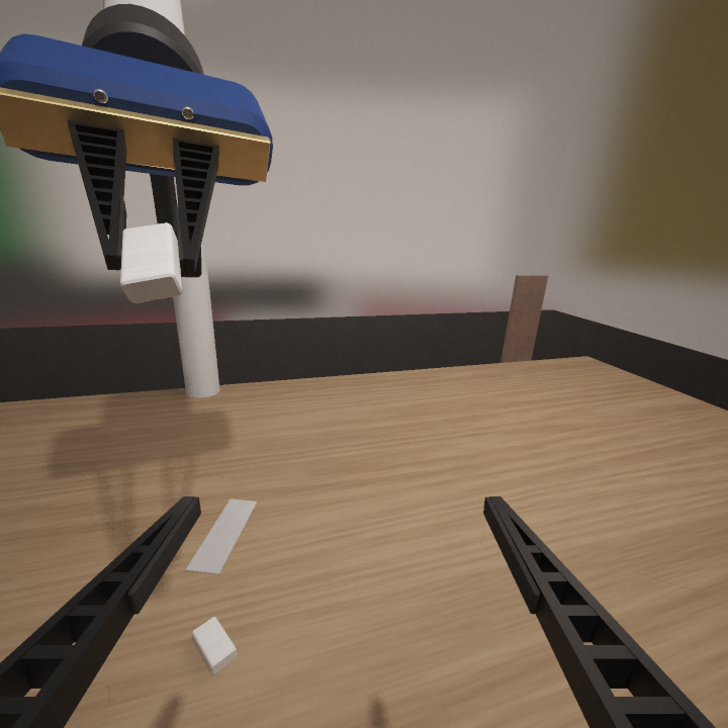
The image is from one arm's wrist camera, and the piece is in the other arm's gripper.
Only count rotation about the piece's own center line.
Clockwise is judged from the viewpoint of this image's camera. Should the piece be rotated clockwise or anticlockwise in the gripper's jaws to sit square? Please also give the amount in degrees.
16° clockwise
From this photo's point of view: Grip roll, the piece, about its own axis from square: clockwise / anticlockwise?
Anticlockwise
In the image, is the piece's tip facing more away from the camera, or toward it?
Toward
